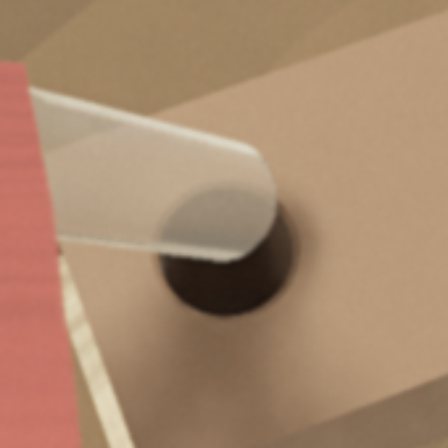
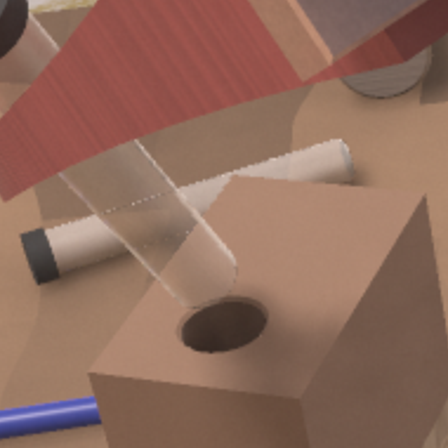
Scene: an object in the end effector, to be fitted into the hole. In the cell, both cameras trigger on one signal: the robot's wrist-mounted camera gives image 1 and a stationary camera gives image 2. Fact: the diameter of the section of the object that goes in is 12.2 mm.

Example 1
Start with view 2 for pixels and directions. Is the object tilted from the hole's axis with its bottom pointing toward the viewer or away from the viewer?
Away
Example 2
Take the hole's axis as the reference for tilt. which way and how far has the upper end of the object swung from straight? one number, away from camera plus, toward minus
-27°
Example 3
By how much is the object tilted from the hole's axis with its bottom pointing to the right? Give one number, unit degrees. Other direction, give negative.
15
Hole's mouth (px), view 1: (225, 249)
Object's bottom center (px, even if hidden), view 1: (228, 201)
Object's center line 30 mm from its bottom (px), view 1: (59, 168)
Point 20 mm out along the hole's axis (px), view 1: (220, 187)
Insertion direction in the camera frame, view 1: [-0.02, 0.32, 0.95]
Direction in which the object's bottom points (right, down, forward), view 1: [0.45, 0.09, 0.89]
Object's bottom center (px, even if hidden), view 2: (205, 277)
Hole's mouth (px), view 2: (222, 324)
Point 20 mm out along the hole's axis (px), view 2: (200, 228)
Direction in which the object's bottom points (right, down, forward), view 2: [0.21, 0.40, 0.89]
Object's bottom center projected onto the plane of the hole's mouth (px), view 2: (214, 317)
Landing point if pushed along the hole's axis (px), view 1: (230, 226)
